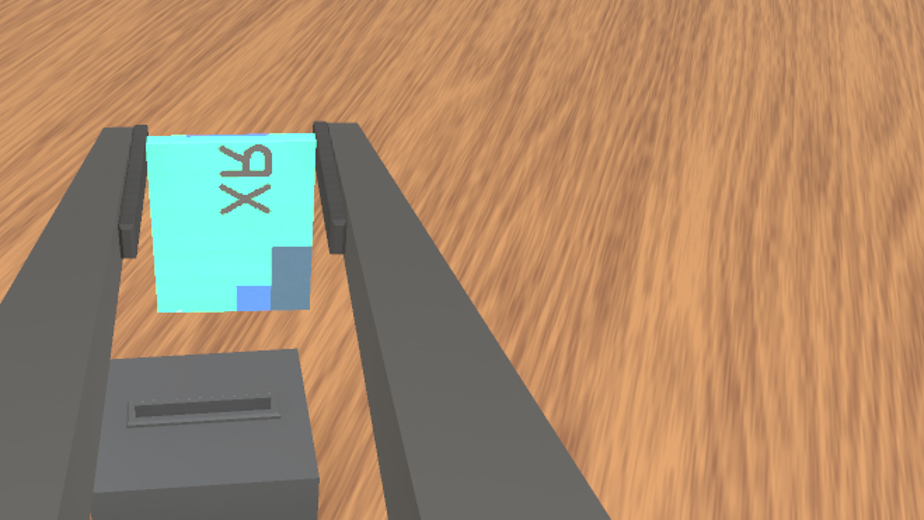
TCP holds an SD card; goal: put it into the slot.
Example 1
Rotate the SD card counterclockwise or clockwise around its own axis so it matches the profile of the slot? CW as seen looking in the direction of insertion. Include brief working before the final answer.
Across its leading end, its midline runs from x=158, y=309 to x=309, y=306
Matched to the slot, that would run from x=158, y=311 to x=308, y=303
So it's rolled about 3° clockwise
Final answer: counterclockwise
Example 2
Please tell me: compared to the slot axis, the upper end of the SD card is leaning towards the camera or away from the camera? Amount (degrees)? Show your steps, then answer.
If it were straight, the SD card would be seen about 48° from end-on
It's seen about 48° from end-on
Its upper end leans 48 - 48 = 0°
Final answer: 0°
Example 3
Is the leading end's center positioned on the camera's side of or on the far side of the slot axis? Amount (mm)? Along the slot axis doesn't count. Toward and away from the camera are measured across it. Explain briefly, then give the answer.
Leading end at x=233, y=307, slot at x=203, y=407
Gap along the axis ≈ 27.9 mm
Pushed straight in, it lands at x=235, y=427
Its miss has a component of 21.5 px towards the camera
Scale that way ≈ 4.4 px/mm
Offset = 21.5 / 4.4 = 4.9 mm
Final answer: 4.9 mm to the camera's side
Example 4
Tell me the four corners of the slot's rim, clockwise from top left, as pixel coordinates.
x=134, y=405, x=271, y=397, x=272, y=409, x=134, y=417
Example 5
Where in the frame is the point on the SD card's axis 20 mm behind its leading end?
x=232, y=206
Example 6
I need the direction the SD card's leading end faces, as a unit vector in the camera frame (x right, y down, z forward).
[0.01, 0.85, 0.53]
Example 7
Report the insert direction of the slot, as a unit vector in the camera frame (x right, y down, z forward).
[0.01, 0.85, 0.53]
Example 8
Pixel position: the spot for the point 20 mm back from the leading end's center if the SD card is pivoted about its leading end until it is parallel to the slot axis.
x=232, y=206
